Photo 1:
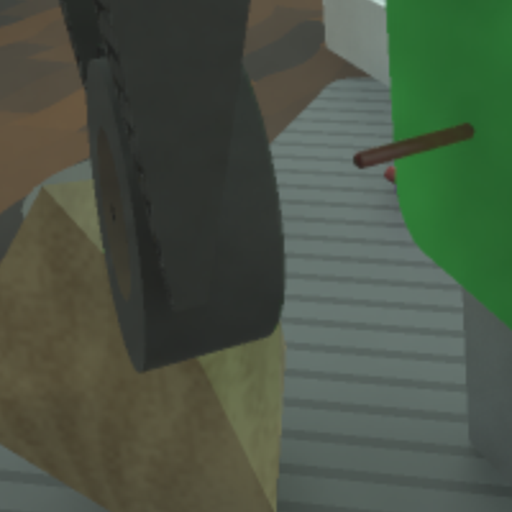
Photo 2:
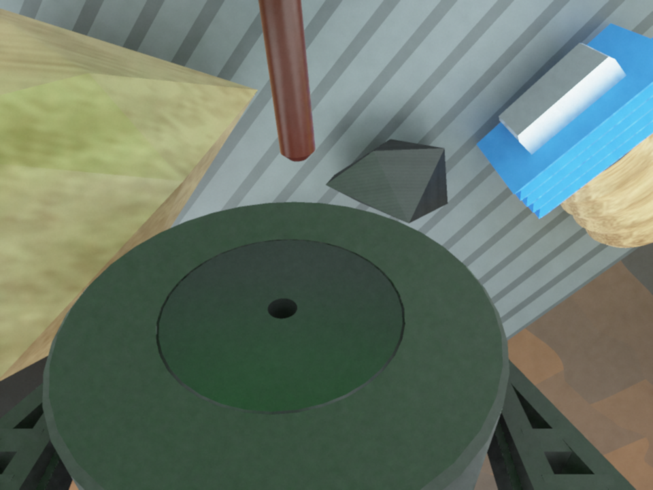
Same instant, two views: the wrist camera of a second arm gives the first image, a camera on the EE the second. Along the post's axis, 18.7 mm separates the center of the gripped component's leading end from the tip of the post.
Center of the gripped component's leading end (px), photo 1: (242, 184)
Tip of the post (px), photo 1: (355, 161)
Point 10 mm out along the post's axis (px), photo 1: (300, 176)
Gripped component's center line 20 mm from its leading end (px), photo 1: (118, 212)
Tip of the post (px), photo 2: (298, 157)
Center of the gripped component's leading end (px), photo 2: (282, 308)
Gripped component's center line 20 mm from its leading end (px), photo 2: (290, 414)
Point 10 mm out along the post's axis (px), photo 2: (309, 246)
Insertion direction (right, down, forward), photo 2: [-0.08, -0.80, -0.59]
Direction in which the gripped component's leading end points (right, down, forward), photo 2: [0.00, -0.82, -0.58]
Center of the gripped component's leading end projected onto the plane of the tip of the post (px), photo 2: (255, 158)
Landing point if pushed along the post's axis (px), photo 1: (346, 157)
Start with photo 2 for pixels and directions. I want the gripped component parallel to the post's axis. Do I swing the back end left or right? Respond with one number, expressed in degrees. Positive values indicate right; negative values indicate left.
4
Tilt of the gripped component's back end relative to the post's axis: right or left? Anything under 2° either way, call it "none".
Left
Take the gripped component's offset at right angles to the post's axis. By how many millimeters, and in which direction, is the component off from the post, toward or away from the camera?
1 mm away from the camera
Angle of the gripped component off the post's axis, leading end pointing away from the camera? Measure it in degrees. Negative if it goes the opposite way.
0
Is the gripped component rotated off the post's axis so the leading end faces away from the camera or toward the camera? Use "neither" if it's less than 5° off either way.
neither
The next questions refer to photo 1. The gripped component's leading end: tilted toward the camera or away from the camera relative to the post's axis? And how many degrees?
Toward, 4°
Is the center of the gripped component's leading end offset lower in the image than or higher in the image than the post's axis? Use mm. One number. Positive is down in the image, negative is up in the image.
-1
